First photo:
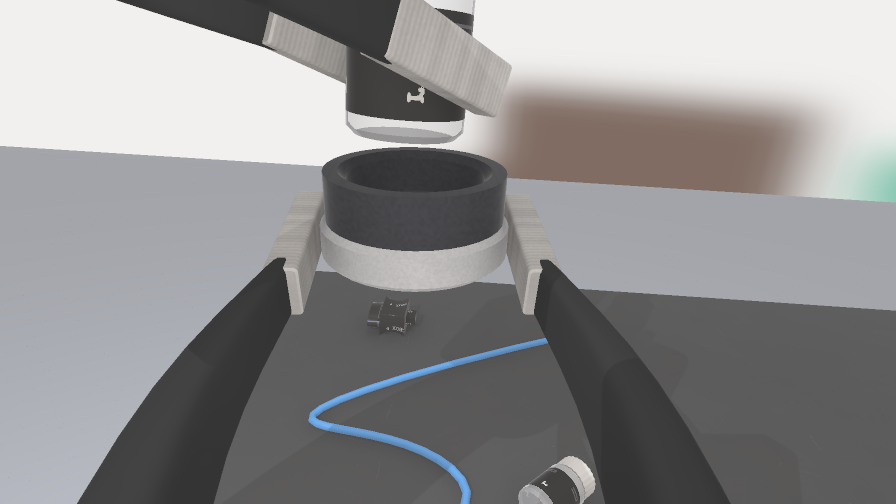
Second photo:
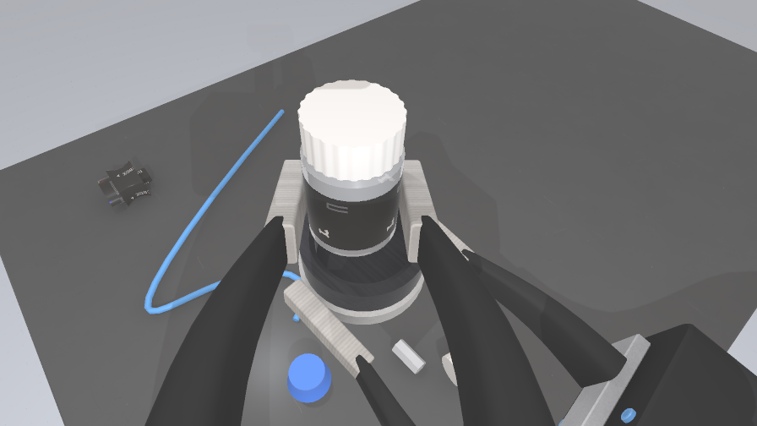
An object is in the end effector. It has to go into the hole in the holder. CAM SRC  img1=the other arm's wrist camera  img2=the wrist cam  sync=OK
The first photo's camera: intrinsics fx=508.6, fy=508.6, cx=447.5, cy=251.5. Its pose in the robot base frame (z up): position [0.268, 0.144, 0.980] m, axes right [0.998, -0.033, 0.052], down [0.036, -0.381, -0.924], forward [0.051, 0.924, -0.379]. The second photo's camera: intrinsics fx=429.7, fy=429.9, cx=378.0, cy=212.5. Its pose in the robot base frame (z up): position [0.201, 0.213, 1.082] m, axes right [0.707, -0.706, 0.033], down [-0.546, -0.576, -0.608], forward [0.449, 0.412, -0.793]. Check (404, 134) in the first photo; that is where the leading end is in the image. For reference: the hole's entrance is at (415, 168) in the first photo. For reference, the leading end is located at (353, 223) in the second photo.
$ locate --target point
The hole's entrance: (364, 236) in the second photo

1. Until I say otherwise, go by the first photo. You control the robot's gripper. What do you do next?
Tilt the object's tail end 3° left and 3° closer to the camera, pivoting on its leading end. Shift the object 2.9 mm right and 3.0 mm closer to the camera. Then guide it straight in.
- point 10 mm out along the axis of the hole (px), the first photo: (416, 130)
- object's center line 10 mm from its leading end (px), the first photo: (406, 95)
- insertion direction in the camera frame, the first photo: [-0.03, 0.91, 0.42]
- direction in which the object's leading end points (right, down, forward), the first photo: [-0.08, 0.93, 0.36]
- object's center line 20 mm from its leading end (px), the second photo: (352, 185)
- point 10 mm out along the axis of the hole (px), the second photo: (364, 221)
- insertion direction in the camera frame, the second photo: [-0.05, 0.57, 0.82]
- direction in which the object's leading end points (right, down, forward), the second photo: [-0.04, 0.63, 0.77]
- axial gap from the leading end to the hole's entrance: 8.2 mm
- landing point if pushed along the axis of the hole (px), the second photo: (353, 235)
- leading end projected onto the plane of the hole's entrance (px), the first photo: (404, 165)
